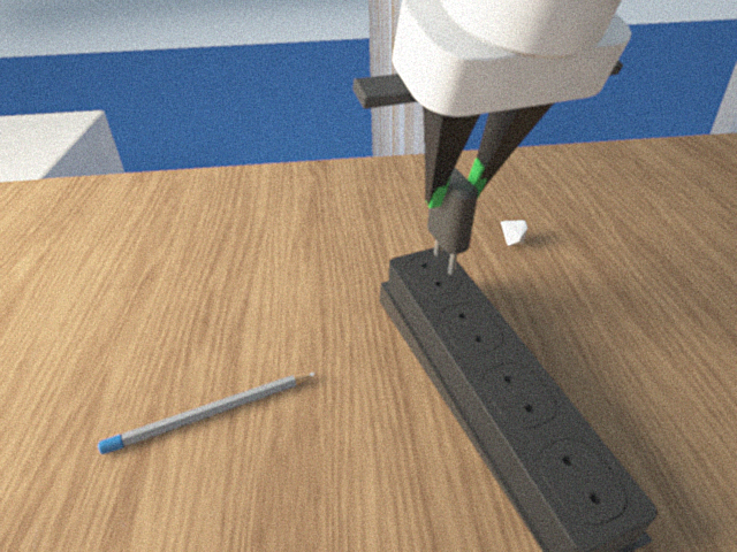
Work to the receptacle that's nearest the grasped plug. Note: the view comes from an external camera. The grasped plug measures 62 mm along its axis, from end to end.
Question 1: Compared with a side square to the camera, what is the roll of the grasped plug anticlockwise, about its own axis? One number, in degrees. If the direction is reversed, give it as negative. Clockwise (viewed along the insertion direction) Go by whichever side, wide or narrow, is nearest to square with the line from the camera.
33

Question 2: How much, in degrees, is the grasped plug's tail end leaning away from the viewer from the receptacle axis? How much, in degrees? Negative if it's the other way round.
0

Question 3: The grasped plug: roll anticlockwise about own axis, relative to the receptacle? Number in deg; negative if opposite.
0

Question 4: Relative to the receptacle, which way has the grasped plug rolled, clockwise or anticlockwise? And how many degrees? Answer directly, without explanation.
0 degrees
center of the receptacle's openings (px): [432, 274]
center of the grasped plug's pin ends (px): [444, 263]
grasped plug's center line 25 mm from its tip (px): [448, 232]
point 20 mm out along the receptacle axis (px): [435, 250]
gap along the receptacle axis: 10 mm
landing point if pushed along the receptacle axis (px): [442, 274]
